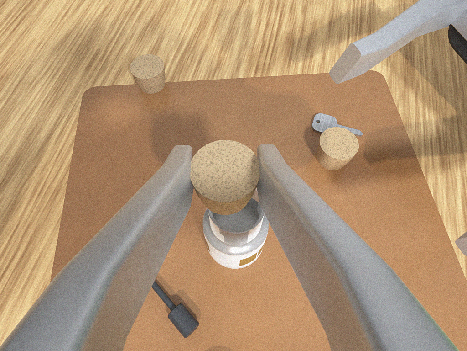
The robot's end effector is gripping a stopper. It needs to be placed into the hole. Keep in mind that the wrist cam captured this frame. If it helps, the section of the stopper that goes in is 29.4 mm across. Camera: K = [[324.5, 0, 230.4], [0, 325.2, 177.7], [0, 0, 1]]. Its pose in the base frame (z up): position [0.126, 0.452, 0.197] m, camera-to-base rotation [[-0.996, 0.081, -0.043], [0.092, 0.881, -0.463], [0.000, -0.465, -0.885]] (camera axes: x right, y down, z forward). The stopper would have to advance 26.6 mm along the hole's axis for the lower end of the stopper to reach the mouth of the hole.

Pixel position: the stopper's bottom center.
(225, 191)

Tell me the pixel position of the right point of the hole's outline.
(262, 205)

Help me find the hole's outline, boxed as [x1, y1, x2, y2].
[210, 182, 262, 230]

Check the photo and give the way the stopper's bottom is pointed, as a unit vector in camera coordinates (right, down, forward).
[0.00, 0.47, 0.88]

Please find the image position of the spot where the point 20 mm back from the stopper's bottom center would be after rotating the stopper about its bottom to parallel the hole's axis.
(224, 172)

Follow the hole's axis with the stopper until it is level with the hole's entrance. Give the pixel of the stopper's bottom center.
(226, 211)

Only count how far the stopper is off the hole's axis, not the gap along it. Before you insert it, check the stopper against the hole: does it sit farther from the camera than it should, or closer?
Closer

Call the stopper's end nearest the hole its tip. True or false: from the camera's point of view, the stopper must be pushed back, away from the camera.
True

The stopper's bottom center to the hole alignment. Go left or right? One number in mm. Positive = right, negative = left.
6

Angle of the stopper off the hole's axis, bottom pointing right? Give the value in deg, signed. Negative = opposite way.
0

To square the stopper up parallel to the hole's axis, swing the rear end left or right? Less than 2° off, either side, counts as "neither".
neither

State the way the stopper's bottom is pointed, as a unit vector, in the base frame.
[0.00, 0.00, -1.00]

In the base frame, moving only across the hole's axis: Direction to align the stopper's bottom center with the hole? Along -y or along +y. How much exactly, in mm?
-y, 3 mm

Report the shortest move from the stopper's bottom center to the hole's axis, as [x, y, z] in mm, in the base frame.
[-6.2, -3.2, 0.0]

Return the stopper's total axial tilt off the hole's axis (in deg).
0°
